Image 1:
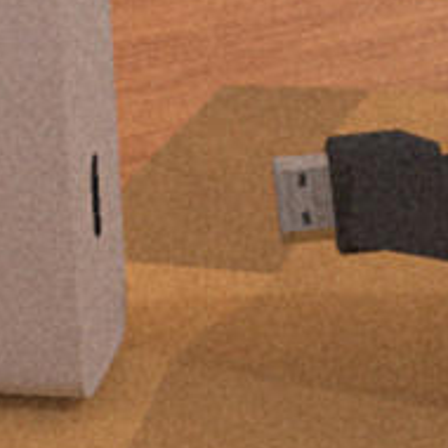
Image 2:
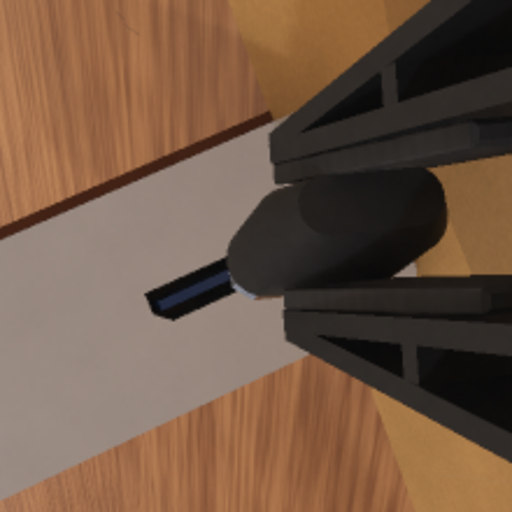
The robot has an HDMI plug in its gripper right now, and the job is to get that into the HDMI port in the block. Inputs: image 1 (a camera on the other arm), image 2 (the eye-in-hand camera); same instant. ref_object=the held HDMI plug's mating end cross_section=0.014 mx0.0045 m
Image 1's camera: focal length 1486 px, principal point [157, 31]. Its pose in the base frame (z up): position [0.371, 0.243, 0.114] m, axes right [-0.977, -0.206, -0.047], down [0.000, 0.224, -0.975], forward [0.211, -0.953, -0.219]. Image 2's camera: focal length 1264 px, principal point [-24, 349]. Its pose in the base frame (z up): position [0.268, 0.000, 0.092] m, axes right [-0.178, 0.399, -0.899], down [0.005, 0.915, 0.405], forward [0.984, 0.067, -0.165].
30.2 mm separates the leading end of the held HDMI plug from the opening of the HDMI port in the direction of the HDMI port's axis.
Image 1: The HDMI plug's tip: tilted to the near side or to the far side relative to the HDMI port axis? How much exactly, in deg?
Near side, 12.4°

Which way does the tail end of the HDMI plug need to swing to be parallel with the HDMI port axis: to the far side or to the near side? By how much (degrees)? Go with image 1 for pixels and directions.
Near side, 12.4°

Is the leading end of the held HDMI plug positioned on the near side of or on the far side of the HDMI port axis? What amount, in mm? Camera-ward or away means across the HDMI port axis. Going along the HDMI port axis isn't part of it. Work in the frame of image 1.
0 mm

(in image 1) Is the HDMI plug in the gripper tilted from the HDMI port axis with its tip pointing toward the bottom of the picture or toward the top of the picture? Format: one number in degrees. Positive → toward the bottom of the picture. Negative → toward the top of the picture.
7.2

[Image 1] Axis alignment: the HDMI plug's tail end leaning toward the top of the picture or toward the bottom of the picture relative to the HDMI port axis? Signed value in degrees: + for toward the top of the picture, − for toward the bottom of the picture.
7.2

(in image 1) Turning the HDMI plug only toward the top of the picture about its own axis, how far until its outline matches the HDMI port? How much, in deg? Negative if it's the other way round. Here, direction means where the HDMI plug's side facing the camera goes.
-17.7
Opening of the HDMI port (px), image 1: [95, 197]
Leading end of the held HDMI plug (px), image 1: [276, 201]
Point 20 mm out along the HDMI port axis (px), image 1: [214, 200]
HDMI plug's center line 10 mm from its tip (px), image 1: [338, 195]
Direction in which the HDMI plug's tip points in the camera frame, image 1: [-0.99, 0.10, -0.02]
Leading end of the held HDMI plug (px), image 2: [291, 277]
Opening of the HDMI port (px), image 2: [198, 289]
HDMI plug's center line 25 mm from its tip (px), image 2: [364, 207]
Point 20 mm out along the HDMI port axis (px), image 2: [255, 280]
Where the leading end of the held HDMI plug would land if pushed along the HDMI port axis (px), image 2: [197, 290]
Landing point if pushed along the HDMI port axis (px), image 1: [95, 197]
